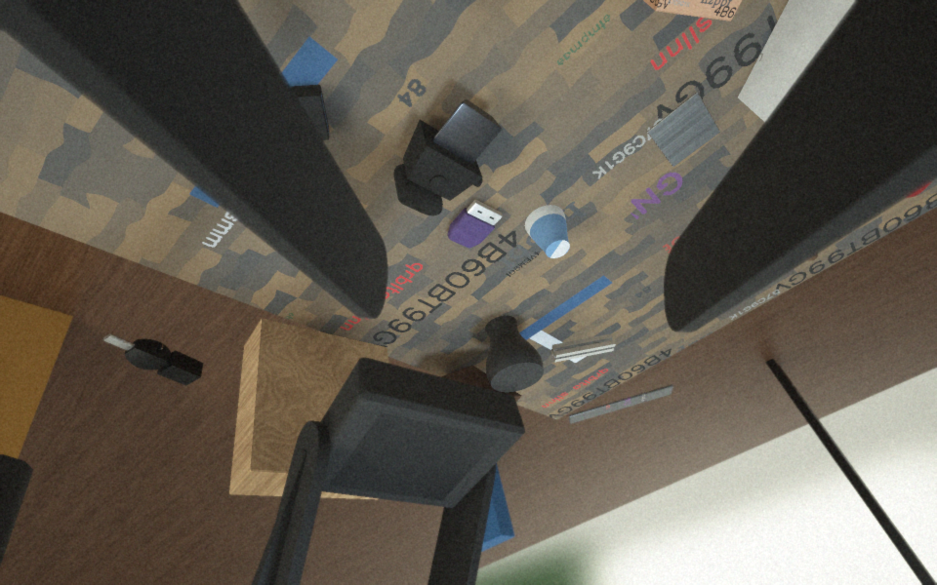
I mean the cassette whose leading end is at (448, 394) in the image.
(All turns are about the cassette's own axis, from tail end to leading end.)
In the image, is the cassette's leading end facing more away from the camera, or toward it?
Toward

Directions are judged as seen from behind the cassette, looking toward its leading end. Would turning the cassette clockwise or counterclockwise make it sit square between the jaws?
Clockwise

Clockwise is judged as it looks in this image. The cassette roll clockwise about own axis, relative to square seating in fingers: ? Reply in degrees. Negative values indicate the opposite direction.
+7

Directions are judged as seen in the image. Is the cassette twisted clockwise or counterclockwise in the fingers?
Clockwise
